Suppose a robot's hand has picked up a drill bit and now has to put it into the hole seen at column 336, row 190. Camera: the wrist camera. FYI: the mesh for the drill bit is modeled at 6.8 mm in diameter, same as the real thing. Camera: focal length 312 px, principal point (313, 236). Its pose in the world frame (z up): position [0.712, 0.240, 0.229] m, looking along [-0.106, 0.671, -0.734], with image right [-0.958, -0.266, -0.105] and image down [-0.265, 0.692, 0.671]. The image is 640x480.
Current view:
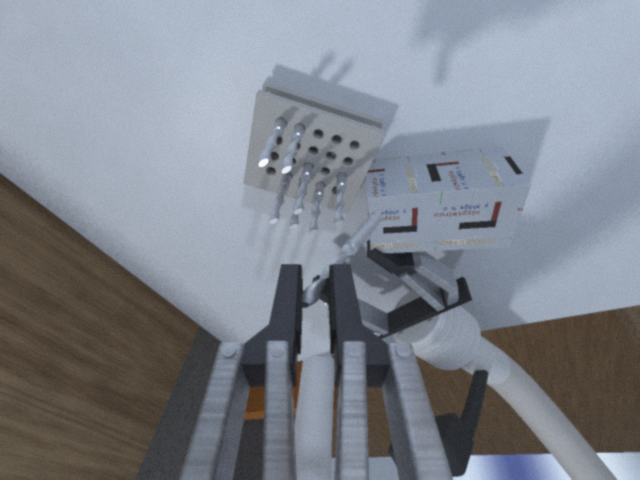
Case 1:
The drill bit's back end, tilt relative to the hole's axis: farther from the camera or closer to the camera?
Closer

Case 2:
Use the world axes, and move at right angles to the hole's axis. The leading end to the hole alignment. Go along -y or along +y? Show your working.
Move right ≈ -26.1 mm, along [-0.94, -0.33, 0.00]
Move farther from the camera ≈ 31.0 mm, along [-0.33, 0.94, 0.00]
y: -26.1 × -0.33 + 31.0 × 0.94 = 37.8 mm
Answer: +y

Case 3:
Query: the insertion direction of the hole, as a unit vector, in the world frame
[0.00, 0.00, -1.00]

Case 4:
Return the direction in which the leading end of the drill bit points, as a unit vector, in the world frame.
[-0.44, -0.03, -0.90]

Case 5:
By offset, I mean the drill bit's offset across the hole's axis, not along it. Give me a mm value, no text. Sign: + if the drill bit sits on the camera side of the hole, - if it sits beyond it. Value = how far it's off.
31.0

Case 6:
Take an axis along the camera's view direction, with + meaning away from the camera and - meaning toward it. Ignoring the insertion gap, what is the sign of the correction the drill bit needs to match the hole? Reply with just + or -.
+

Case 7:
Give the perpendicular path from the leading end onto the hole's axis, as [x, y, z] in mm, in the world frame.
[14.2, 38.0, 0.0]

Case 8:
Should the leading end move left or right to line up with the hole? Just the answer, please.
Left

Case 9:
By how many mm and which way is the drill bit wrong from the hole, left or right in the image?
26.1 mm right

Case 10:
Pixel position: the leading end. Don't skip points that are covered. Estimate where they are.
(376, 216)

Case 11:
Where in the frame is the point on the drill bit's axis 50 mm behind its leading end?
(332, 270)

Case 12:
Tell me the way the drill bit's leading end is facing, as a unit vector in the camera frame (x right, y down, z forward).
[0.53, -0.51, 0.68]

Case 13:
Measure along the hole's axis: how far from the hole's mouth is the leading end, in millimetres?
71.3 mm

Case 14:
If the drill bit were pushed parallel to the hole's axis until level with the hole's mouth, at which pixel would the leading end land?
(372, 154)

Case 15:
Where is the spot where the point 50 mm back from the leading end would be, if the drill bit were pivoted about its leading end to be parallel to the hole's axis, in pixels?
(382, 289)
